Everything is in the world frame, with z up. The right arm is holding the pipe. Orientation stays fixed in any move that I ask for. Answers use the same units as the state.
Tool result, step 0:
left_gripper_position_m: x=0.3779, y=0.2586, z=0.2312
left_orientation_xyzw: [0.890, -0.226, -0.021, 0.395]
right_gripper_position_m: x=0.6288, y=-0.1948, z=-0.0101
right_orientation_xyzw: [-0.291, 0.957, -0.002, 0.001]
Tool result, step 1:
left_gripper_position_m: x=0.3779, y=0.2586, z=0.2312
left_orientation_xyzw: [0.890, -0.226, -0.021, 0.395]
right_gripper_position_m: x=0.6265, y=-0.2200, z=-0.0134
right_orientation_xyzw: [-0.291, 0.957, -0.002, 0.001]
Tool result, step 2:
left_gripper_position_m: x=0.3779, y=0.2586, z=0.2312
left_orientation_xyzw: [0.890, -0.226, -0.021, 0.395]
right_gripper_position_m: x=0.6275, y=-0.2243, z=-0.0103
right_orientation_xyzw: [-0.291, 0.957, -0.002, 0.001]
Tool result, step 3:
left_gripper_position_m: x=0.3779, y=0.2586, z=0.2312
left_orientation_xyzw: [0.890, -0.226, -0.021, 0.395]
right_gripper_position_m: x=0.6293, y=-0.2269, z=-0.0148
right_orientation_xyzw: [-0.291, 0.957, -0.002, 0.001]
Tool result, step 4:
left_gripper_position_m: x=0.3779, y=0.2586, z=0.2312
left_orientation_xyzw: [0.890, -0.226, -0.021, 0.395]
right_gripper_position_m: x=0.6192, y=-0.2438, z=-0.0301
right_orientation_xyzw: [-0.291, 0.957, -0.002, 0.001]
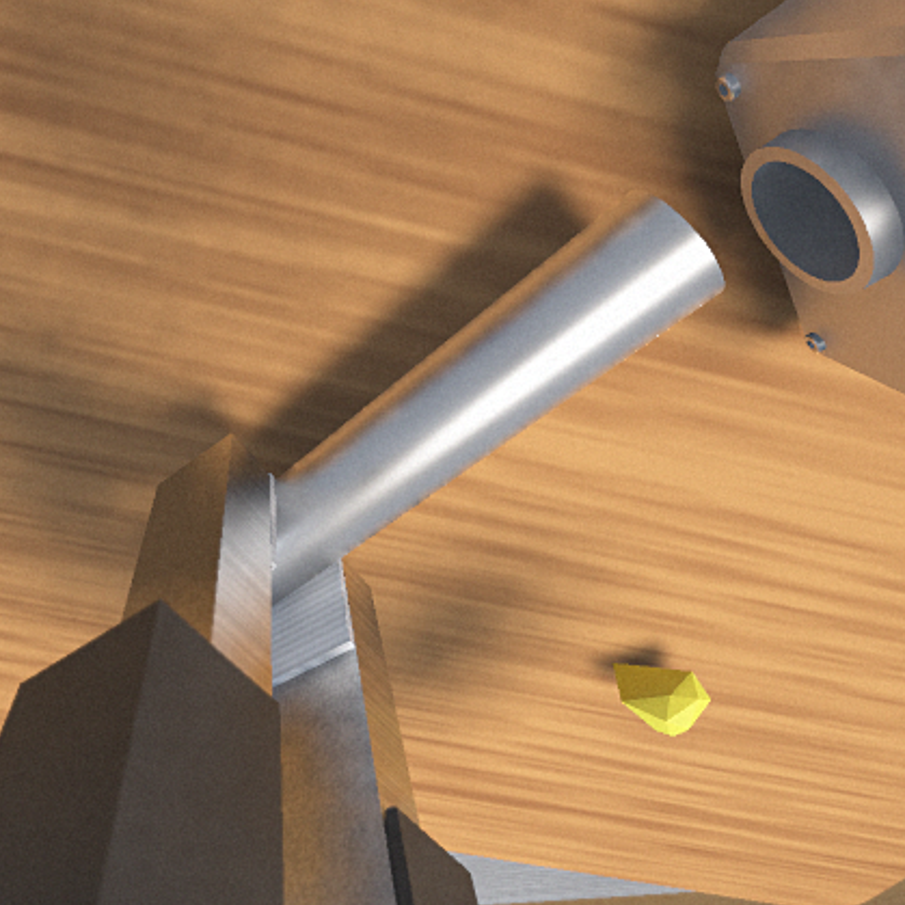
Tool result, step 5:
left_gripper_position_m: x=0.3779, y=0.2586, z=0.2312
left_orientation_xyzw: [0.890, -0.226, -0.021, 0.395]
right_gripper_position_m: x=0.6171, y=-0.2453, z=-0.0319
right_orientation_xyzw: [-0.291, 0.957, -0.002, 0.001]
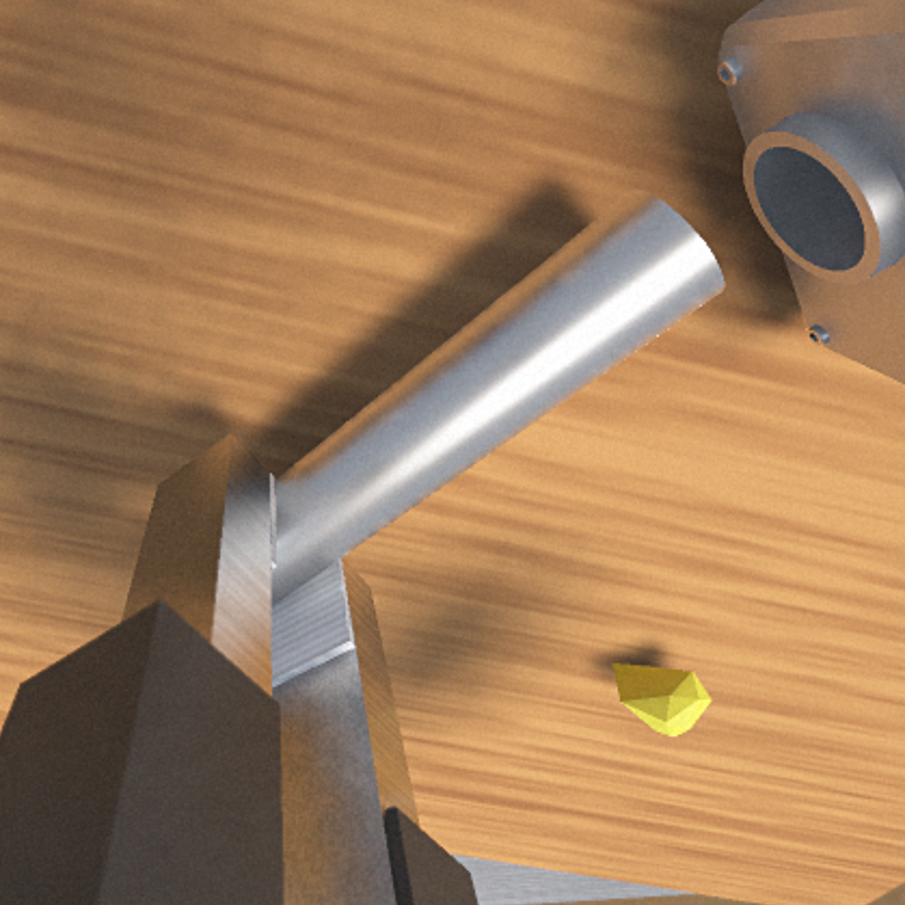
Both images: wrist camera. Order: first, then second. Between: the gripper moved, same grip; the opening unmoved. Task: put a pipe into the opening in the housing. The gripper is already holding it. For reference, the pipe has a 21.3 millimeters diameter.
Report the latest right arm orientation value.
[-0.291, 0.957, -0.002, 0.001]
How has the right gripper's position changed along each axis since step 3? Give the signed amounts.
x=-0.0122, y=-0.0184, z=-0.0171
